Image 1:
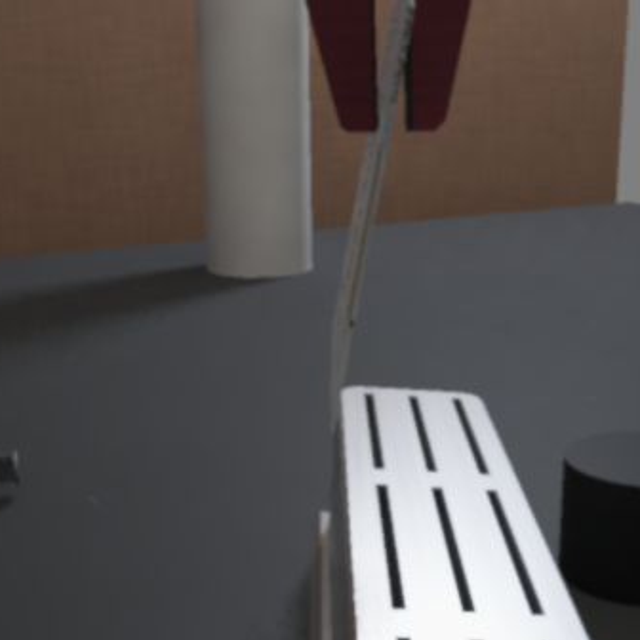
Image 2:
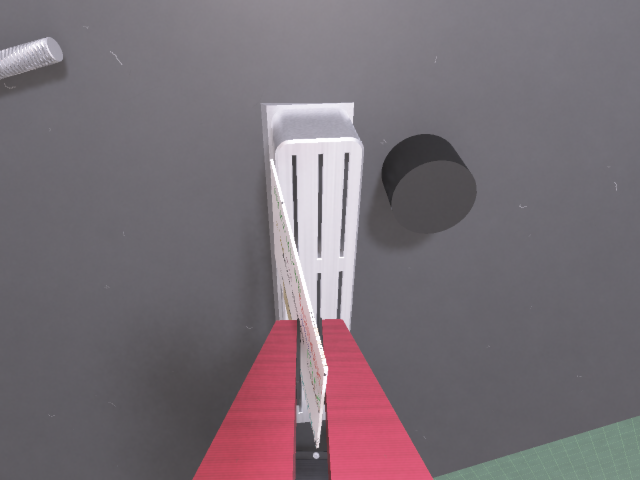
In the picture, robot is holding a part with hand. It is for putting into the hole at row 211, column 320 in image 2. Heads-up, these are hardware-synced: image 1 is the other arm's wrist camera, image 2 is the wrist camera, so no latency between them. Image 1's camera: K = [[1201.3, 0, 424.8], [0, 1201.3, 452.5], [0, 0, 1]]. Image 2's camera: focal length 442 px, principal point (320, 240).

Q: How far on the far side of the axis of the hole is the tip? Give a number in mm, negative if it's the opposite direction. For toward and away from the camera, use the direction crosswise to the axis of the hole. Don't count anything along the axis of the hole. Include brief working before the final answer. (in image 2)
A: Image 2: tip at (273, 212), hole at (320, 211)
Image 1: tip at (332, 375), hole at (421, 430)
Let g be the gap along the axis, d the offset away from image 2's camera, and s the offset to the right in image 2
s ≈ -19.7 mm
In image 2 it looks -3.9 mm out along the axis: 0.55 g + 0.83 d + 0.07 s = -3.9
In image 1 it looks 10.5 mm out along the axis: 0.95 g - 0.29 d + 0.07 s = 10.5
Solving: g = 9.6 mm, d = -9.4 mm
Answer: -9.4
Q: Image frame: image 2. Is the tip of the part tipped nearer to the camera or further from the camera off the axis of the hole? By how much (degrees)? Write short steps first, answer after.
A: If it were straight, the part would be seen about 33° from end-on
It's seen about 43° from end-on
Its back end leans 43 - 33 = 10° further from the camera, so its tip points nearer to the camera
Answer: 10° nearer
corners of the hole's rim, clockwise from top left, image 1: (409, 396), (416, 397), (436, 470), (427, 470)
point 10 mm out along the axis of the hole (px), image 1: (425, 387)
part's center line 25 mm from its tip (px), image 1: (351, 273)
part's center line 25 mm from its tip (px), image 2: (284, 257)
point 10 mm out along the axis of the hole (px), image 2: (323, 223)
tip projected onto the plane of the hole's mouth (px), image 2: (272, 200)
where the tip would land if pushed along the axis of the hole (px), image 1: (330, 415)
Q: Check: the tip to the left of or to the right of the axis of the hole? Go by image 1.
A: left
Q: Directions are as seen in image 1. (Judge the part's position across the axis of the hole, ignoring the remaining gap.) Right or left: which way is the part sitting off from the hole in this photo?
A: left
